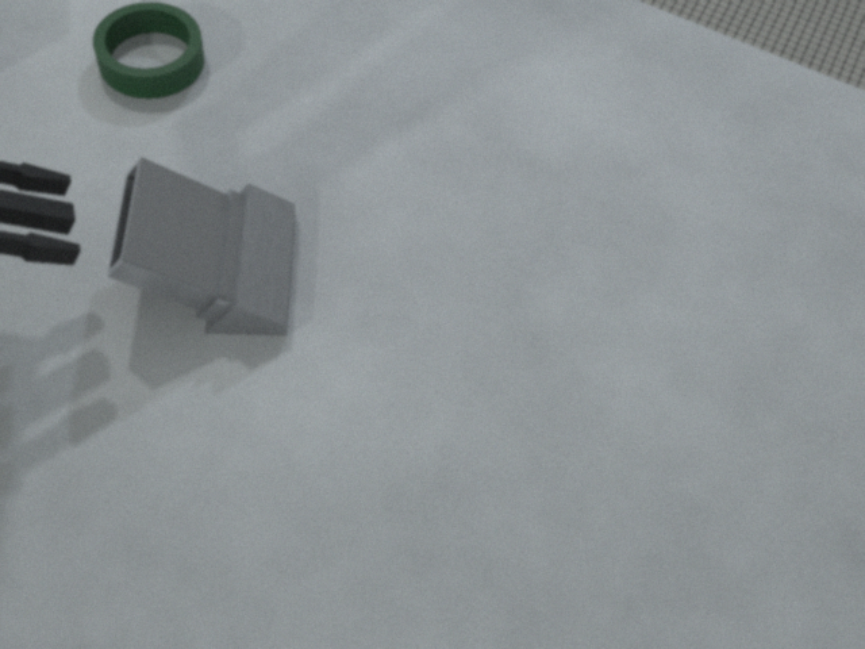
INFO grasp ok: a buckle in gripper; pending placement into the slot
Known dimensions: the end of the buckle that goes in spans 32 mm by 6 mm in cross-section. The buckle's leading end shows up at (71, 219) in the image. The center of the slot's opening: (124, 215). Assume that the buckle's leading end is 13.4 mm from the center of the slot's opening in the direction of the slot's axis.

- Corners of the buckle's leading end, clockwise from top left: (70, 174), (81, 251), (73, 267), (63, 189)
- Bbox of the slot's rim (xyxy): [109, 162, 138, 270]
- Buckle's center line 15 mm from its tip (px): (13, 208)
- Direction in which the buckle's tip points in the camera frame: [0.80, 0.13, 0.59]
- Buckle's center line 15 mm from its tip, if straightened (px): (16, 197)
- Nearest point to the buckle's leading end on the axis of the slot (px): (77, 196)
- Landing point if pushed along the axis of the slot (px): (119, 238)

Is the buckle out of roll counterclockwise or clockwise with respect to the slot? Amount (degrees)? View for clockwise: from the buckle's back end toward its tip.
Counterclockwise, 13 degrees

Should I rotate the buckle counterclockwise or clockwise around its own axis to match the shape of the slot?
Clockwise

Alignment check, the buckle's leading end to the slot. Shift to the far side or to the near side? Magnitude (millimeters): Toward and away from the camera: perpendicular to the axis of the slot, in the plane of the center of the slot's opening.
Far side, 4 mm

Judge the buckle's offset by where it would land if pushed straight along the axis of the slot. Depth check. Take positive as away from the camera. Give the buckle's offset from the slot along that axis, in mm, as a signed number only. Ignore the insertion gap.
-4

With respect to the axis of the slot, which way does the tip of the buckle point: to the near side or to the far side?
Far side

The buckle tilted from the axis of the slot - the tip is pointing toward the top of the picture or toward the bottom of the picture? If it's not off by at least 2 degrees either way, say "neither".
Up

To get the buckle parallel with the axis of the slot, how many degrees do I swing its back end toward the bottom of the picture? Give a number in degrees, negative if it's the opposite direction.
-11
